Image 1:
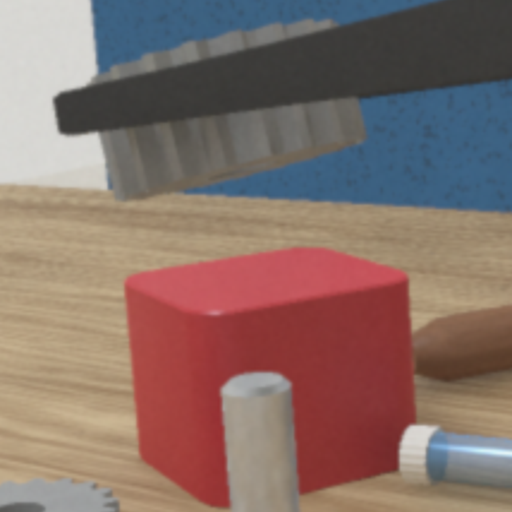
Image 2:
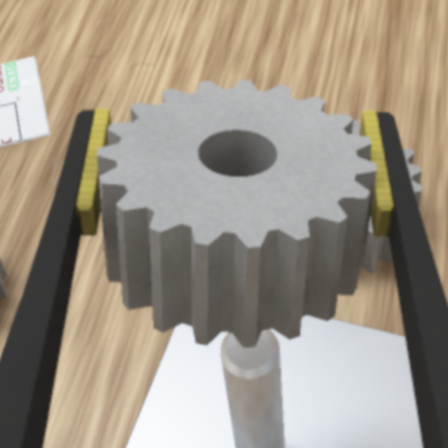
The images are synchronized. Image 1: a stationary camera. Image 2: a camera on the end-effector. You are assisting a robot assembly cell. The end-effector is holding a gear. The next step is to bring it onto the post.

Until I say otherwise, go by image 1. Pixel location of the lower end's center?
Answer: (242,170)

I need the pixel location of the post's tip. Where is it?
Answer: (255,380)

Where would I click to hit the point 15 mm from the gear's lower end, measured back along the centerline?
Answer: (216,69)

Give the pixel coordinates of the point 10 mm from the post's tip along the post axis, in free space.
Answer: (250,314)

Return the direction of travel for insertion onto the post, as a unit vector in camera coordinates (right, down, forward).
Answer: [0.06, 0.98, 0.19]

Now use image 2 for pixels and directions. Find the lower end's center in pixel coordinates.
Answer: (234,248)

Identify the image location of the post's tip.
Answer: (249,347)

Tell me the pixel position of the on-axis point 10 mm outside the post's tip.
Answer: (246,317)

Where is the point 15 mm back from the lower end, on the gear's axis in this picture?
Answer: (237,165)

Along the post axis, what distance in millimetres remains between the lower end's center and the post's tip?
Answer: 31.4 mm

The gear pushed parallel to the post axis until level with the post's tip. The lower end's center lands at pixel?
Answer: (246,351)

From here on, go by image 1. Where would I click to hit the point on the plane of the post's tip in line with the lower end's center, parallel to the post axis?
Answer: (258,381)

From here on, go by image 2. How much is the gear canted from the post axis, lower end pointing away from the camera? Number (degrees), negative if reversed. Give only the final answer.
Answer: -13

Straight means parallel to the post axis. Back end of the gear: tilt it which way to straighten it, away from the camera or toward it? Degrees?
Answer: Toward the camera, 13°

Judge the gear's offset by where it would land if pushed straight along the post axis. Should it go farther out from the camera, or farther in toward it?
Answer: Farther out from the camera, 0.7 mm.

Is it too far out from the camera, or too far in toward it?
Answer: Too far in toward the camera, 0.7 mm.

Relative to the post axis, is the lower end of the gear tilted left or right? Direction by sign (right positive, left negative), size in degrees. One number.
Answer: -6

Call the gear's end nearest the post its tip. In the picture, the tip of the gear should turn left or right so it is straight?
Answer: right

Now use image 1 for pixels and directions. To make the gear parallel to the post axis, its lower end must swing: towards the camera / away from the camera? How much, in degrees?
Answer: away, 11°

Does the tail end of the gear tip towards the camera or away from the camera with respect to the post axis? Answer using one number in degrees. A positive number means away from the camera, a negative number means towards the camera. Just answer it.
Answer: +11
